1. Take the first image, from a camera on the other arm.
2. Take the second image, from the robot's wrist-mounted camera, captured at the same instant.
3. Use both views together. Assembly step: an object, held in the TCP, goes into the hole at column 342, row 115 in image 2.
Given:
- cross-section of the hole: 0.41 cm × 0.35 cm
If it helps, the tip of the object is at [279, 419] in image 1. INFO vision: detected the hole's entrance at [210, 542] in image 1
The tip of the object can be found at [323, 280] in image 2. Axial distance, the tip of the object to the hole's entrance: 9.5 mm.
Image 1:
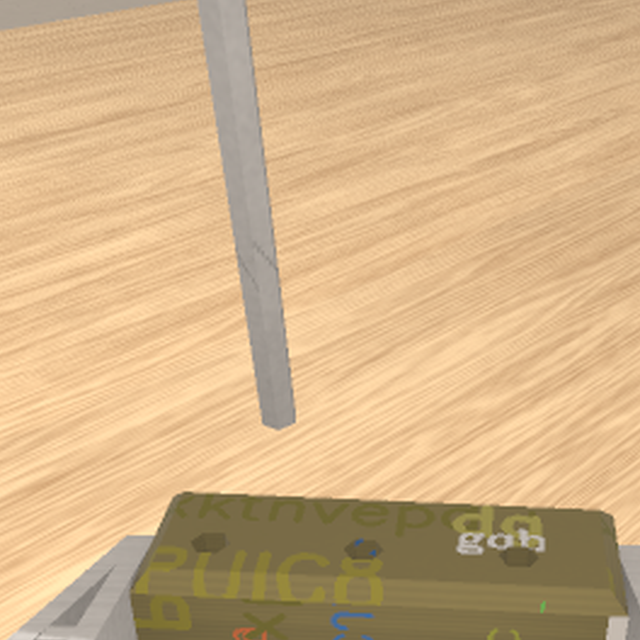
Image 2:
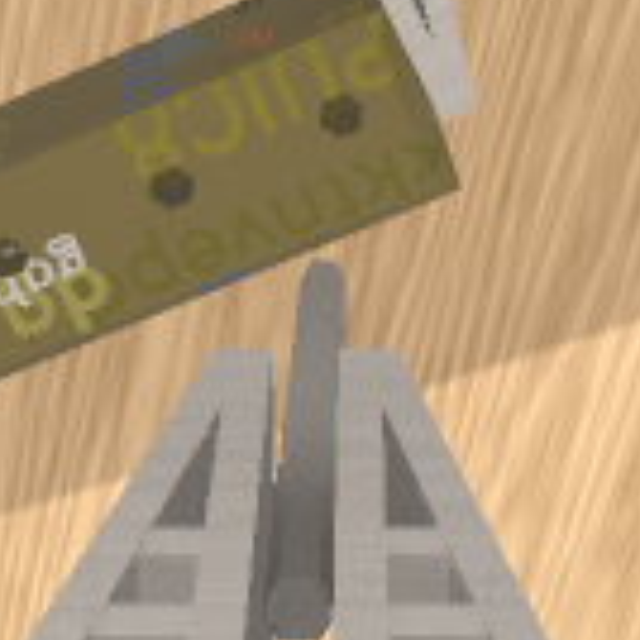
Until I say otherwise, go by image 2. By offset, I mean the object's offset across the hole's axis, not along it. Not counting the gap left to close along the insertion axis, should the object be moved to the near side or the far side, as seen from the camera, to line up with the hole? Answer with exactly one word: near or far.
near
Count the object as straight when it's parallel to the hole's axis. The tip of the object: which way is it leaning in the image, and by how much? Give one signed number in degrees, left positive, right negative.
-3°
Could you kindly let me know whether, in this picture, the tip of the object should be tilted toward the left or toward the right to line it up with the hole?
The tip should be tilted toward the left.
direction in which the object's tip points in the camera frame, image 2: [0.00, -0.30, 0.96]
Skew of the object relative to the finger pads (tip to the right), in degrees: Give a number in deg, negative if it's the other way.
0
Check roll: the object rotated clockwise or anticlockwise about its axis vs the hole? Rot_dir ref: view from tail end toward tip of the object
clockwise
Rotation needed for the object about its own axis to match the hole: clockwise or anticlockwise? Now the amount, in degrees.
anticlockwise, 23°
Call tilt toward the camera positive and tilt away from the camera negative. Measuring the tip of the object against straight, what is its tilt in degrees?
-14°
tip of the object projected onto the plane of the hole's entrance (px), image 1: [285, 498]
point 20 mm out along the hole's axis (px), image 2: [365, 213]
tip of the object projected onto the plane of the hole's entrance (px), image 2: [314, 232]
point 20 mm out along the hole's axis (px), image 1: [186, 358]
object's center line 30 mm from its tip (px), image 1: [240, 136]
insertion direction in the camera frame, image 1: [-0.01, 0.80, 0.60]
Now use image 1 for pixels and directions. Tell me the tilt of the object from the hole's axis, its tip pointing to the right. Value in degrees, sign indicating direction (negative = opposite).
+3
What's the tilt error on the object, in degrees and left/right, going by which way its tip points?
3° right
